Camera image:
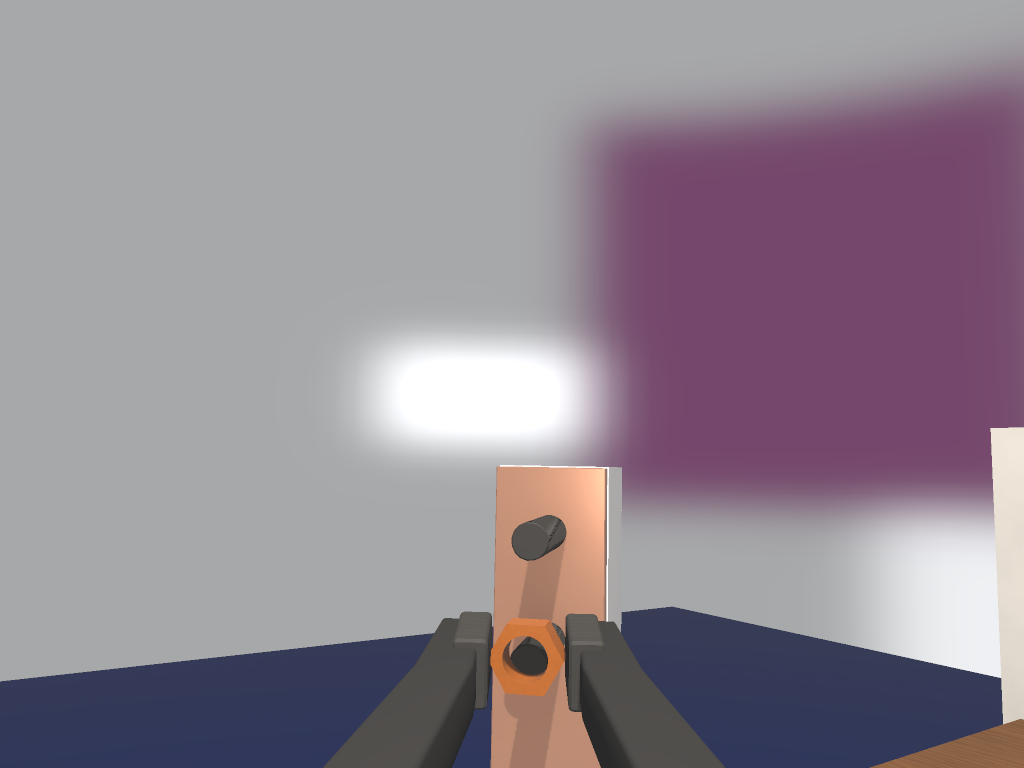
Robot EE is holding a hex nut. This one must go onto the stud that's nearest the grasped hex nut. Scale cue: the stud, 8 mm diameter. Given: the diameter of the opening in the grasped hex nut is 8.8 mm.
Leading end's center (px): [531, 651]
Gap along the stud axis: 1.5 mm
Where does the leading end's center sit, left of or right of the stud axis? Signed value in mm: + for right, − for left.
1.0
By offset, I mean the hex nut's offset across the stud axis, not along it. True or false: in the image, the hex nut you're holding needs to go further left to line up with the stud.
True
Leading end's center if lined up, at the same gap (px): [526, 666]
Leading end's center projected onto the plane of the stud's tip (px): [532, 650]
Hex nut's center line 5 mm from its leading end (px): [526, 657]
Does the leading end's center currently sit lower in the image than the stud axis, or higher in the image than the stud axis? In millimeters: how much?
Higher, 2.9 mm
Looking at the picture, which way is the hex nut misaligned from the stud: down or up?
Up
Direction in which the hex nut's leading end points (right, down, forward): [0.19, 0.10, 0.98]
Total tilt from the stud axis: 1 degree
